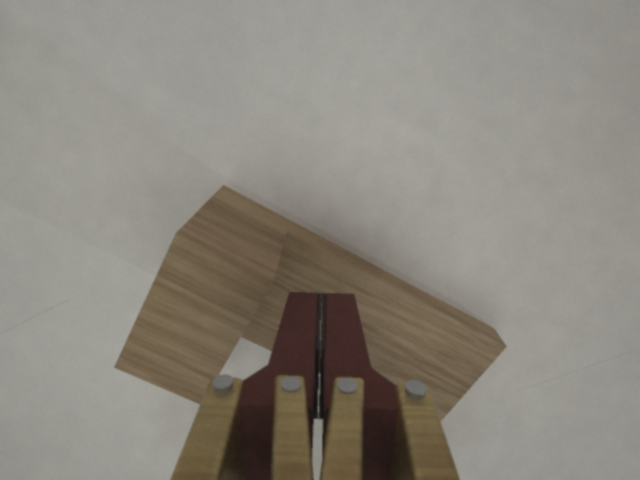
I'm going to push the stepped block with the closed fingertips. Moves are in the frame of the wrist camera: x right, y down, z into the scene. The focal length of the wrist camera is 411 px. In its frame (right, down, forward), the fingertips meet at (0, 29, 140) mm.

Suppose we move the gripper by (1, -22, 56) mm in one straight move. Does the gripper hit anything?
Yes.

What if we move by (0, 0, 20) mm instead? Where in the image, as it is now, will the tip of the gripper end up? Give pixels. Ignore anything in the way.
(320, 313)

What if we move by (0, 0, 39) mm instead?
(320, 305)

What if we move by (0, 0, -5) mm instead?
(320, 328)

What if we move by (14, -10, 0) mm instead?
(361, 295)
